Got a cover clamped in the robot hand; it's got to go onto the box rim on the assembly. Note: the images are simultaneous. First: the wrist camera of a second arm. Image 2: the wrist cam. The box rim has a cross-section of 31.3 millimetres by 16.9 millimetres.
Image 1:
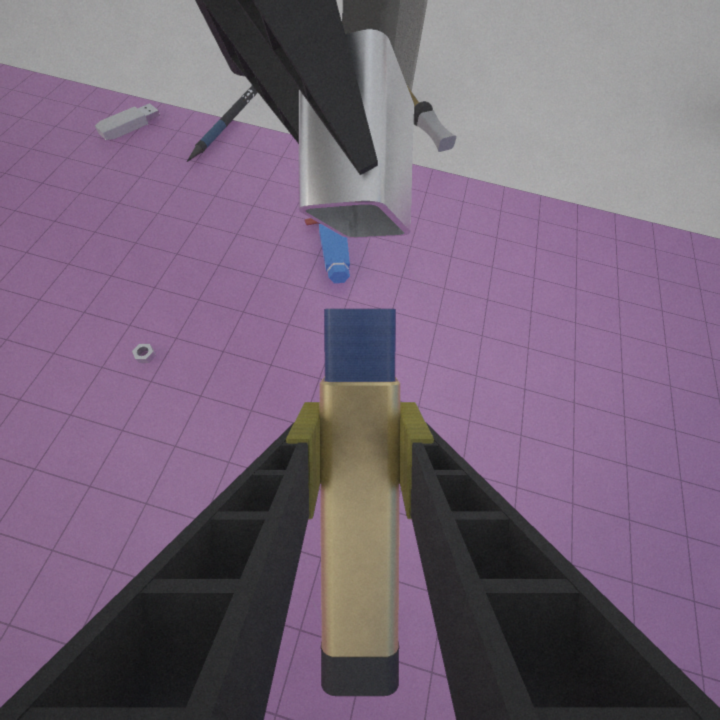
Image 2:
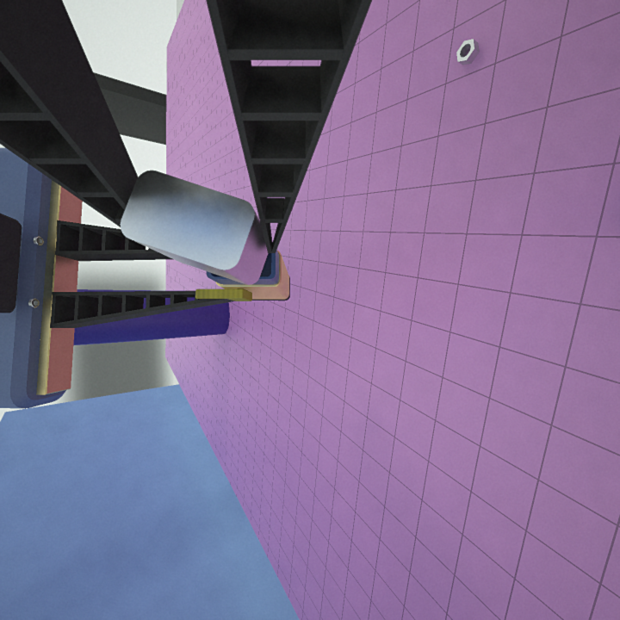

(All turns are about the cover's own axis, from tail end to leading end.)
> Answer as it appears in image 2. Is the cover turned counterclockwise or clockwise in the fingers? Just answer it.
clockwise

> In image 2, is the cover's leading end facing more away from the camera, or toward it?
away

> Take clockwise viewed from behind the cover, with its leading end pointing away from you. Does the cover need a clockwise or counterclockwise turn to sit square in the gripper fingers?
counterclockwise

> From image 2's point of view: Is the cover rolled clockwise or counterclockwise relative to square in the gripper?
clockwise
